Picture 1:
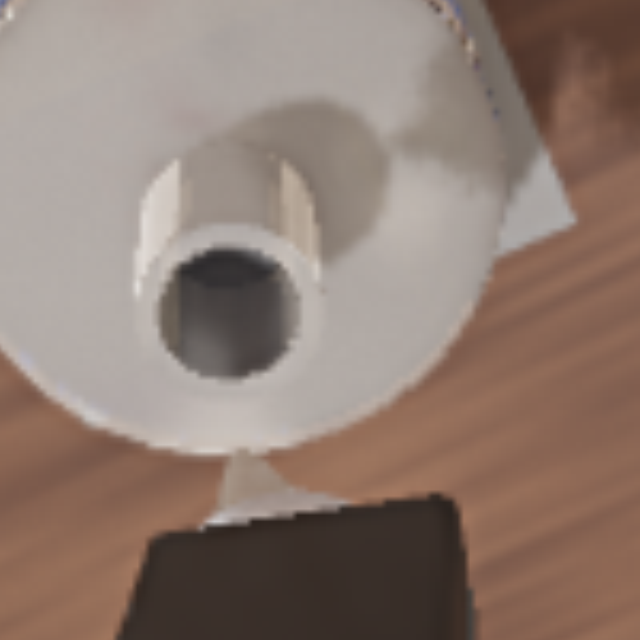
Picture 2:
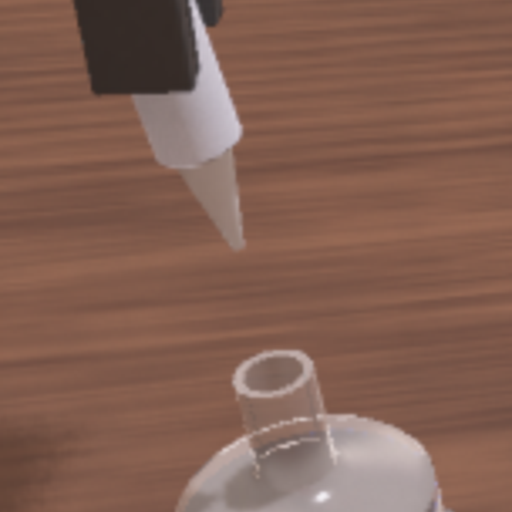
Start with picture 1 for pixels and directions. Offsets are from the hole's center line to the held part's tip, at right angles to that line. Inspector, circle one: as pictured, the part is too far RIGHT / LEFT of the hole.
Right
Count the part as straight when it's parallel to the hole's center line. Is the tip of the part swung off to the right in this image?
No.
